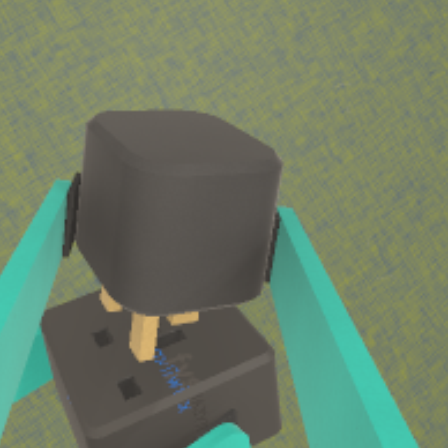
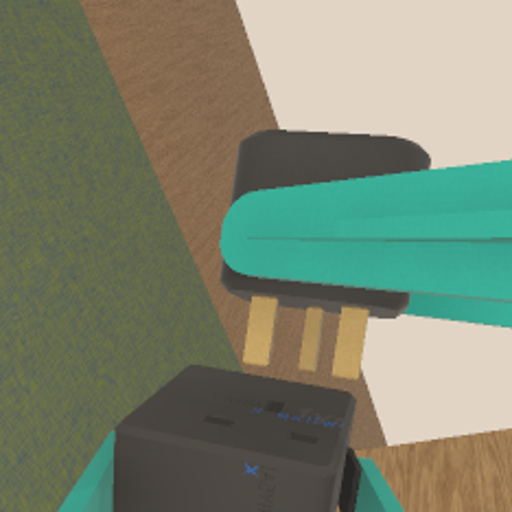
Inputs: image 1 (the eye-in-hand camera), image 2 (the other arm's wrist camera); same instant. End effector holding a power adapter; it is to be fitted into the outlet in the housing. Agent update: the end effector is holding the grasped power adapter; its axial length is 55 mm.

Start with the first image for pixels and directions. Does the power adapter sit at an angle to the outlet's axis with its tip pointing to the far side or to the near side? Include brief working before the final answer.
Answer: If it were straight, the power adapter would be seen about 50° from end-on
It's seen about 57° from end-on
Its tail end leans 57 - 50 = 7° to the far side, so its tip points to the near side
=> Near side

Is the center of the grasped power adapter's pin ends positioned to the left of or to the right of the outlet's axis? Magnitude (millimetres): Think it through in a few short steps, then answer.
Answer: Tip at x=157, y=324, outlet at x=145, y=348
Gap along the axis ≈ 13.1 mm
Pushed straight in, it lands at x=163, y=361
Its miss has a component of 15.4 px right
Scale that way ≈ 3.52 px/mm
Offset = 15.4 / 3.52 = 4.4 mm
=> Right, 4.4 mm

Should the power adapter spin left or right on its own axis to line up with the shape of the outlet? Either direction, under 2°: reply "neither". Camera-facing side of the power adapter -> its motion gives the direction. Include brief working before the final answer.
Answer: Across its tip, its midline runs from x=118, y=330 to x=194, y=318
Matched to the outlet, that would run from x=117, y=329 to x=194, y=318
So it's rolled about 1° right
=> neither

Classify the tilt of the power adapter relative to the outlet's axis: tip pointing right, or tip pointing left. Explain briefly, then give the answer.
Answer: Tip at x=157, y=324
50 mm back along its center line: x=179, y=150
If it were straight, that would be at x=129, y=161
The difference has a component of 52.4 px right
At about 3.97 px/mm, that's 52.4 / 3.97 = 13.2 mm
Its tail end leans asin(13.2 / 50) = 15° that way, so its tip points left
=> Left

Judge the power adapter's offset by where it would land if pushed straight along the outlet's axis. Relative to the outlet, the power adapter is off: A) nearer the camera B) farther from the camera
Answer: A
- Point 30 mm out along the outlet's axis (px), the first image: x=129, y=261
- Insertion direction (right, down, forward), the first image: [0.15, 0.93, 0.34]
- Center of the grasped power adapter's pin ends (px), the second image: x=304, y=370
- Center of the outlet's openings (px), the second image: x=269, y=415
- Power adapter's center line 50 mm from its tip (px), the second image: x=332, y=177
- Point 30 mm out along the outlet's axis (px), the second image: x=281, y=305
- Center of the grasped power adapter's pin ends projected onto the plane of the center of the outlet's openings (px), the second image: x=298, y=417

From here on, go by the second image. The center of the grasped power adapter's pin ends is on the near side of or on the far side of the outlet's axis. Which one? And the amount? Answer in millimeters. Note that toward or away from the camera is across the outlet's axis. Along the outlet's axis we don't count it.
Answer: Far side, 1.3 mm

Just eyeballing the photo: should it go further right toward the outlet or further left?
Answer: It should go further left.

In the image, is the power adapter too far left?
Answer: No
